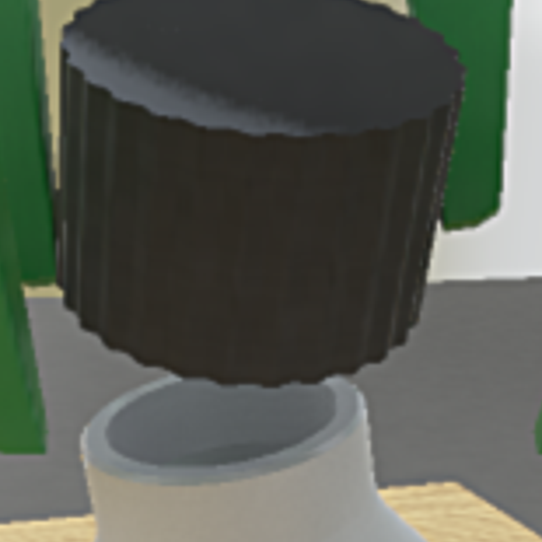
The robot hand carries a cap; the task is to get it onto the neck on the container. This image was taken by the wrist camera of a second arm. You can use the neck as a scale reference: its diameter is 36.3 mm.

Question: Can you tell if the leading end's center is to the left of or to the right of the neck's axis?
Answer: Right
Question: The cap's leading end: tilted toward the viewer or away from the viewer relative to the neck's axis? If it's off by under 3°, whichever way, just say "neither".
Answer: Away
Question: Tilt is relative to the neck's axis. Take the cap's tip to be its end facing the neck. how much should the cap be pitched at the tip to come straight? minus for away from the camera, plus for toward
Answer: +14°
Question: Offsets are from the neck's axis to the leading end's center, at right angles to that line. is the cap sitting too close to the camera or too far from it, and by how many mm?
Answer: too close to the camera, 2.8 mm
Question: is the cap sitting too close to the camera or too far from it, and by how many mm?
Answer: too close to the camera, 2.8 mm
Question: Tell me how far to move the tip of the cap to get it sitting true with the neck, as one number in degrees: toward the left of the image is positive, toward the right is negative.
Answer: -12°
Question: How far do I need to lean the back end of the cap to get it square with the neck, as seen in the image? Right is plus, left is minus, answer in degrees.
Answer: -12°
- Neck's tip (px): [221, 415]
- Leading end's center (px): [239, 282]
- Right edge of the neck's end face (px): [357, 394]
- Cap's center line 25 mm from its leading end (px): [260, 85]
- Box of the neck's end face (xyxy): [85, 362, 358, 477]
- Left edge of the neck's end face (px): [85, 435]
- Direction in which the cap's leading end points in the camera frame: [-0.08, 0.81, 0.59]
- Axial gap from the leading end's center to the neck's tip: 17.9 mm
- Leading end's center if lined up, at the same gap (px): [200, 280]
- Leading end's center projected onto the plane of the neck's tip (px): [258, 418]
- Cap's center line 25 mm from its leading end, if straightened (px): [209, 72]
